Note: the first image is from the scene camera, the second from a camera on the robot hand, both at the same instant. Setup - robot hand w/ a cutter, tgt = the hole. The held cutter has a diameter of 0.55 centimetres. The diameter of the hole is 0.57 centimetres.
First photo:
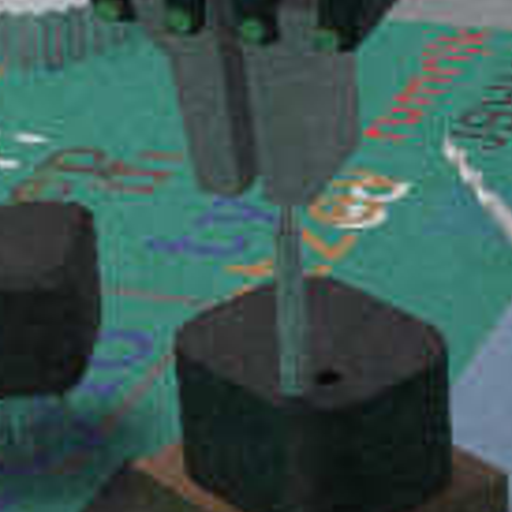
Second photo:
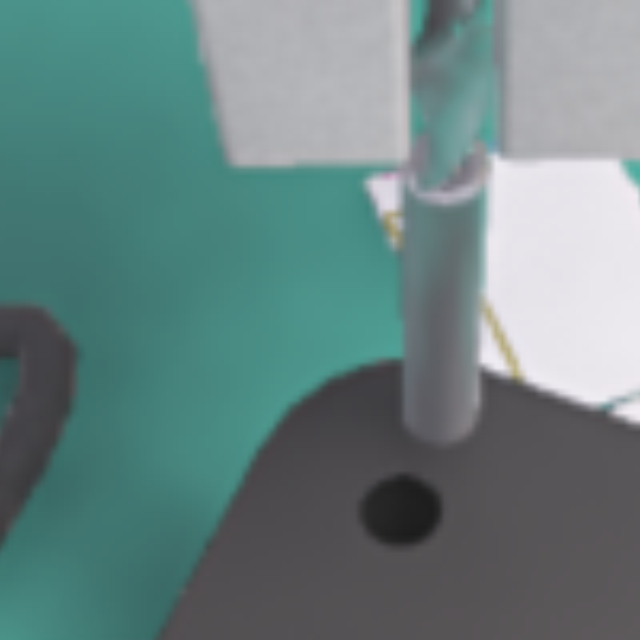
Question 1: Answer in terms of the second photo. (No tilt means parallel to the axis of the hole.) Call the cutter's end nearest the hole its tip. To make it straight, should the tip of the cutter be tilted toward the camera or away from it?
The tip should be tilted 3° toward the camera.
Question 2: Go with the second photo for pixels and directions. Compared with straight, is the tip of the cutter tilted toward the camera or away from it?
The tip is tilted 3° away from the camera.
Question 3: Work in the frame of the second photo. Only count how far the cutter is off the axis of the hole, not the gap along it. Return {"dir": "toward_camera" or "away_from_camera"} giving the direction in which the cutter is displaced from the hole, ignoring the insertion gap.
{"dir": "away_from_camera"}
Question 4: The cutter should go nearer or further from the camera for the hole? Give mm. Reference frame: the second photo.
Nearer, 7.4 mm.
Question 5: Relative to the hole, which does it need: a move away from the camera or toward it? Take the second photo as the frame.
toward
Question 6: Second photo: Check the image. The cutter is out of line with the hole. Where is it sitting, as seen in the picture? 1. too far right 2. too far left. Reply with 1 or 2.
1
